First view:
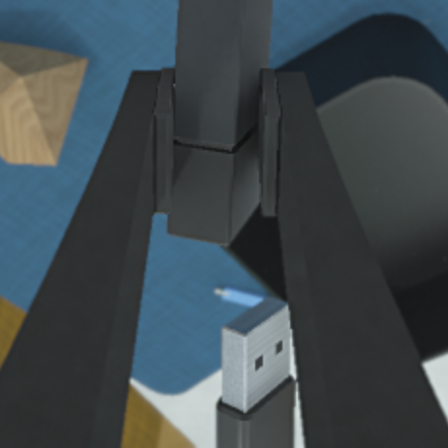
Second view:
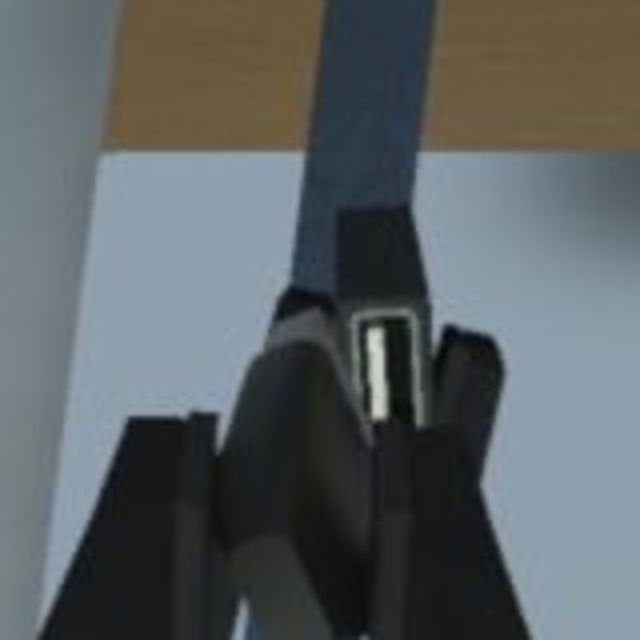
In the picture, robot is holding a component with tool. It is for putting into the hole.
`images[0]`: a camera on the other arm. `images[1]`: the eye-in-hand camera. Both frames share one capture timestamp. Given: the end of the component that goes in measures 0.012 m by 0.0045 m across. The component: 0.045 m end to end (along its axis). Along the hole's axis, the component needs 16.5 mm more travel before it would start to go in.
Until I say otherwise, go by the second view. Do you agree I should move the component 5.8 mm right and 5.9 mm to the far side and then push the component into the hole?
Not yet. Tilt the component's rear end 3 degrees right, pivoting on its tip. Roll it 20 degrees clockwise, as seen from its rear end. Then make that move, and slide it straight in.
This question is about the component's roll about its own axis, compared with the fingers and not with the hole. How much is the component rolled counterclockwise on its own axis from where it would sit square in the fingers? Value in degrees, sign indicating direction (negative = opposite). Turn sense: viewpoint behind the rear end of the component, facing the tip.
+26
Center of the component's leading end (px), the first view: (257, 314)
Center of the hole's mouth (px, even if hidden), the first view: (215, 218)
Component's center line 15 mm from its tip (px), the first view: (256, 407)
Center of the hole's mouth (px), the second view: (387, 379)
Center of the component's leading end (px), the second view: (322, 377)
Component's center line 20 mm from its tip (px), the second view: (306, 460)
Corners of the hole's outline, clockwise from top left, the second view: (357, 317), (410, 314), (416, 439), (364, 442)
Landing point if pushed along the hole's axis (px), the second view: (323, 323)
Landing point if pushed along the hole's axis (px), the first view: (264, 210)
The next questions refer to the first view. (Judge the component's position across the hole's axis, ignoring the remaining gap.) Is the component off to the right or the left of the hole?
It's off to the right.
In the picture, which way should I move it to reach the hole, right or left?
left
